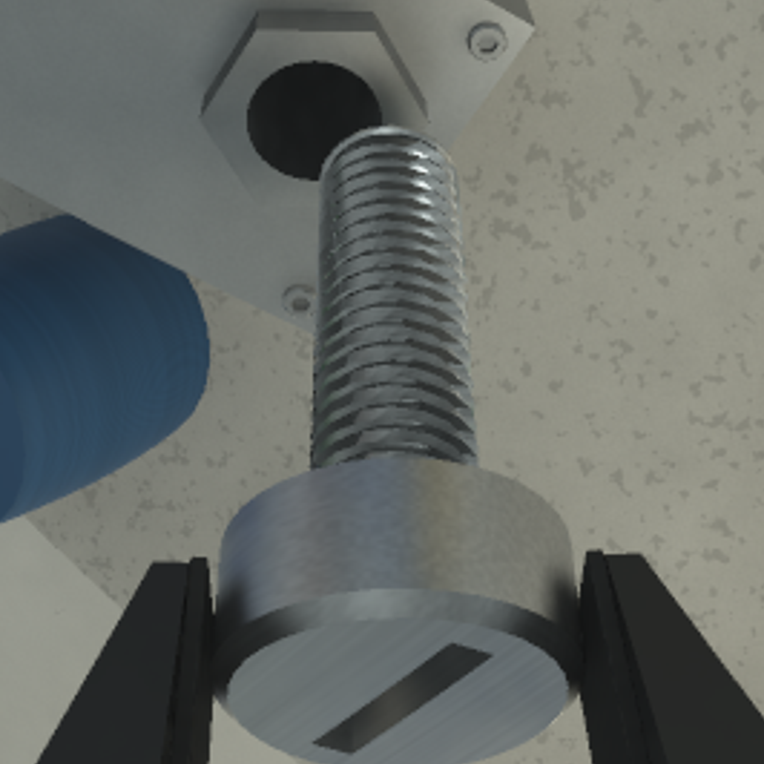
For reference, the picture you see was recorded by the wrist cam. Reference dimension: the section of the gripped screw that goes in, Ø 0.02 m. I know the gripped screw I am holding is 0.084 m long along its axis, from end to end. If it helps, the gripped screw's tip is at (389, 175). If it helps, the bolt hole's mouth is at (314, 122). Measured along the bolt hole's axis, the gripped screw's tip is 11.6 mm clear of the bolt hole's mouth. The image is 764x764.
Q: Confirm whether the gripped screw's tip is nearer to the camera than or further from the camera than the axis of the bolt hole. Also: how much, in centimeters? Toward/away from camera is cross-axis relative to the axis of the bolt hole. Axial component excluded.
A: 0.3 cm further
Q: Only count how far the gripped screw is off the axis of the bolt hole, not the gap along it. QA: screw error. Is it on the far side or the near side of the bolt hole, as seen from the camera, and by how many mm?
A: Far side, 3 mm
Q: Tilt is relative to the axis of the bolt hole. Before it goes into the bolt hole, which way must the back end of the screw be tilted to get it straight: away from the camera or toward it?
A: The back end must be tilted 10° toward the camera.
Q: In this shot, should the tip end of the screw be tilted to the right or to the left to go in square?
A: It should be tilted to the left.
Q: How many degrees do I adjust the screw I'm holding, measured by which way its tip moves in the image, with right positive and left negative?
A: -2°
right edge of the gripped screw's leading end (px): (452, 174)
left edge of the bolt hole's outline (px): (246, 123)
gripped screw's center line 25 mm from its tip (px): (391, 298)
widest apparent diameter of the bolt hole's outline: 135 px
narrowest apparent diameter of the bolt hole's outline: 119 px
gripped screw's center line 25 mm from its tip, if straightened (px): (397, 273)
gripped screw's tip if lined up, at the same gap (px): (313, 159)
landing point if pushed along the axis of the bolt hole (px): (386, 137)
